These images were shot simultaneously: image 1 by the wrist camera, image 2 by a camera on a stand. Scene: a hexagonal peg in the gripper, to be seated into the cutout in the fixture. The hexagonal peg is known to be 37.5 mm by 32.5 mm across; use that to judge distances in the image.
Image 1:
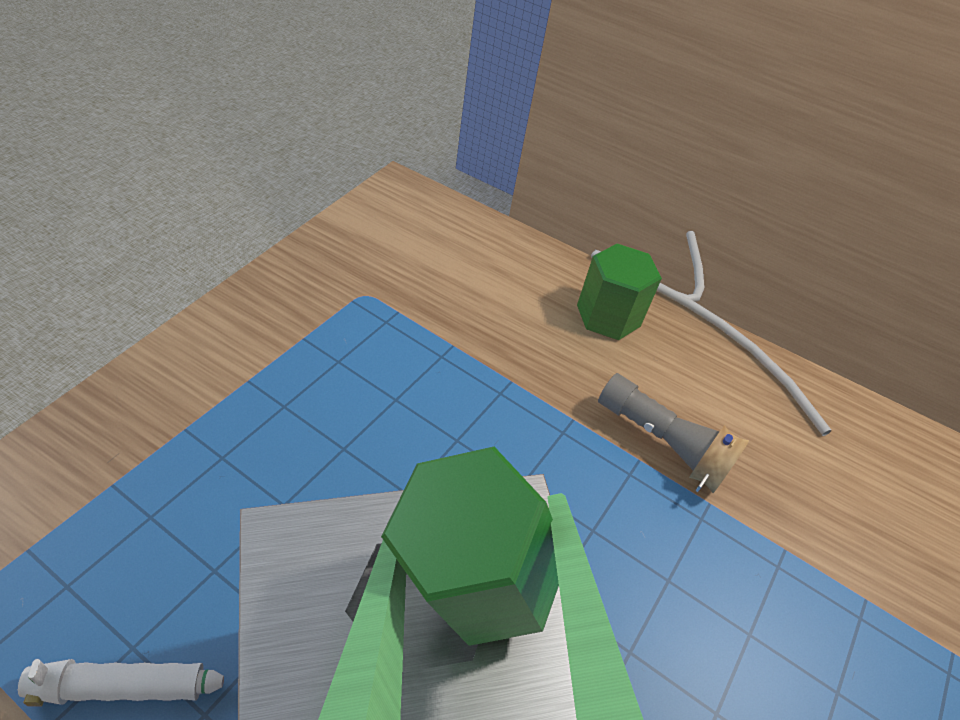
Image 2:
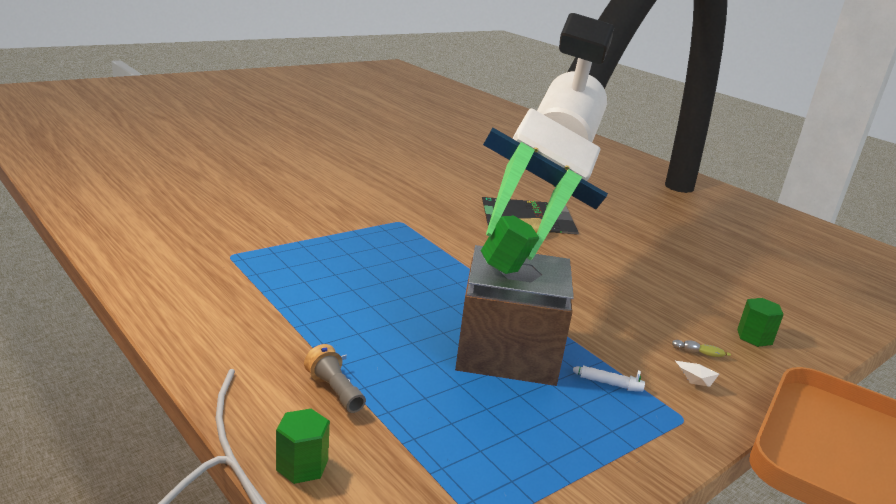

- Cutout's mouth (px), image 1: (422, 599)
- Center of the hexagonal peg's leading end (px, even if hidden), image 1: (498, 575)
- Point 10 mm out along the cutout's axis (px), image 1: (425, 583)
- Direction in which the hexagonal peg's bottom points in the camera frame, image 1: [0.23, 0.57, 0.79]
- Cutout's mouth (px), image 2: (519, 271)
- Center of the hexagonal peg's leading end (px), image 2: (498, 262)
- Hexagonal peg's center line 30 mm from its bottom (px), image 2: (515, 234)
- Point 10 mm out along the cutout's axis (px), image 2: (521, 261)
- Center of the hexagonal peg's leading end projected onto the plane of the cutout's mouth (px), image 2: (497, 268)
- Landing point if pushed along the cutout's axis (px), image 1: (494, 586)
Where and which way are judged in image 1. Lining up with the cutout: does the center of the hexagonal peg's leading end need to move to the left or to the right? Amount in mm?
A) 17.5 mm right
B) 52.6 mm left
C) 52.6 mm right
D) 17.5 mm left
D
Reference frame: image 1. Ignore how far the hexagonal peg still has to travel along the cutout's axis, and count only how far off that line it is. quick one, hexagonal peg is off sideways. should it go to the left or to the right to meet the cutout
to the left
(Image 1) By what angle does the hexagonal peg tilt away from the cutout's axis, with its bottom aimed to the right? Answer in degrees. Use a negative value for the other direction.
+19
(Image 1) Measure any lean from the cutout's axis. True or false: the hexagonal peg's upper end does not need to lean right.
false
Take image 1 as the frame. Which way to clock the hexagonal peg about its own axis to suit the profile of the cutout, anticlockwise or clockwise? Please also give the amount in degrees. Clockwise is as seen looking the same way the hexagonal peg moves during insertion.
Anticlockwise, 5°
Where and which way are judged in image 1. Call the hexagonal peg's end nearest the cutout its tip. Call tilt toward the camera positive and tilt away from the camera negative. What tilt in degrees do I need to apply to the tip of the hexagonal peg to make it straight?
+10°
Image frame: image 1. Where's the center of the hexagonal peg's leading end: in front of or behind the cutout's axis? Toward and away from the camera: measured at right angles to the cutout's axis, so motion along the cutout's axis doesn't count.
Behind
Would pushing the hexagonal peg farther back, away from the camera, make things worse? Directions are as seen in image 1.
Yes
